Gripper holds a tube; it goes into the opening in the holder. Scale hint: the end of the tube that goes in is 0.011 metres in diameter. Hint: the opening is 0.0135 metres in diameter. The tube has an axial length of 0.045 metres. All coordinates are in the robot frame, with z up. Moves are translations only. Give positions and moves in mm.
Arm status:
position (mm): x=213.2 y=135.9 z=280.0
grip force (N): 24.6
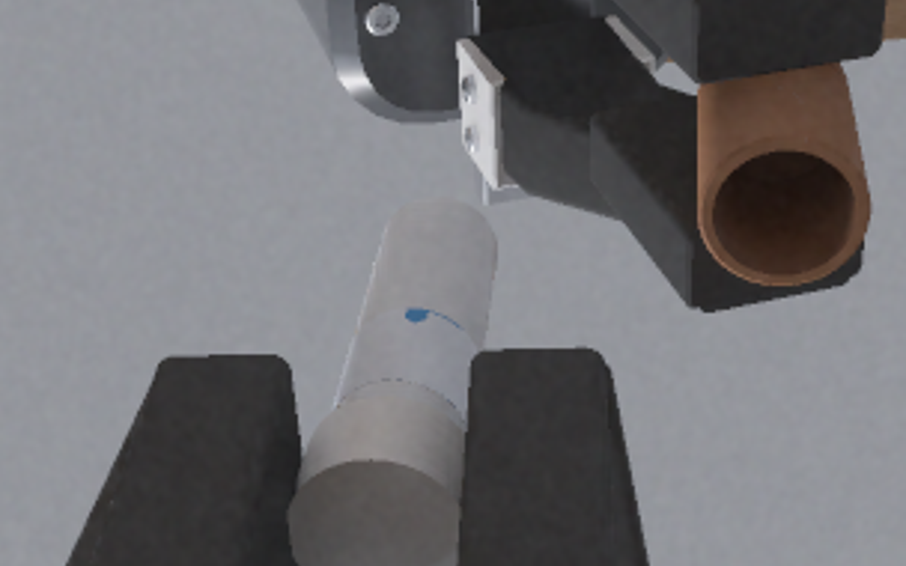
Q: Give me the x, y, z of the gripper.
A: x=213.2 y=135.9 z=280.0
